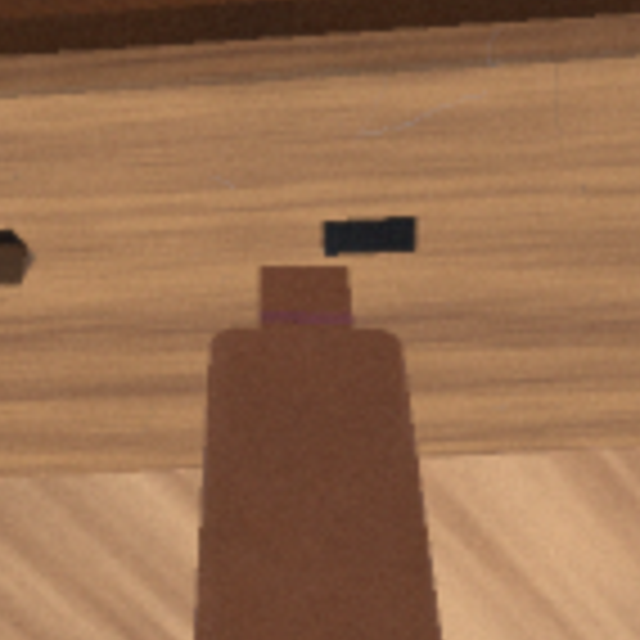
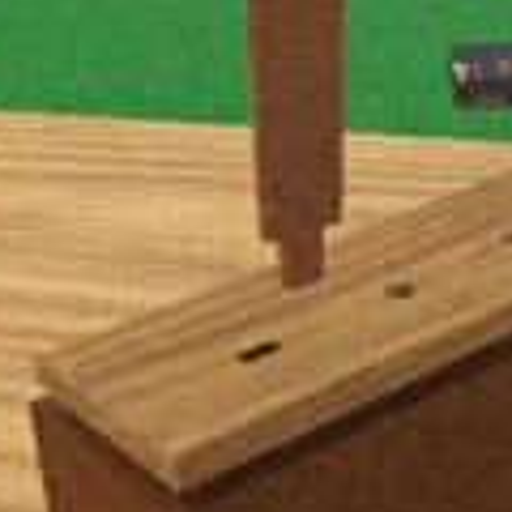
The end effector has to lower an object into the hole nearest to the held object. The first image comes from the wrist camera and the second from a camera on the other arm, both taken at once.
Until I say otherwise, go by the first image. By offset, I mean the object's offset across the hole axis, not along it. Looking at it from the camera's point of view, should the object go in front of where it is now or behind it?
behind
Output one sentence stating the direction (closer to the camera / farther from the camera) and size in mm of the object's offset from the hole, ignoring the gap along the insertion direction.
The object is 4 mm closer to the camera.
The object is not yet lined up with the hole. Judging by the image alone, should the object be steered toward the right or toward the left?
Toward the right
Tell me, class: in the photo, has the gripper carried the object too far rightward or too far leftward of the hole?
It has carried it too far leftward.
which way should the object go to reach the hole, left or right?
right
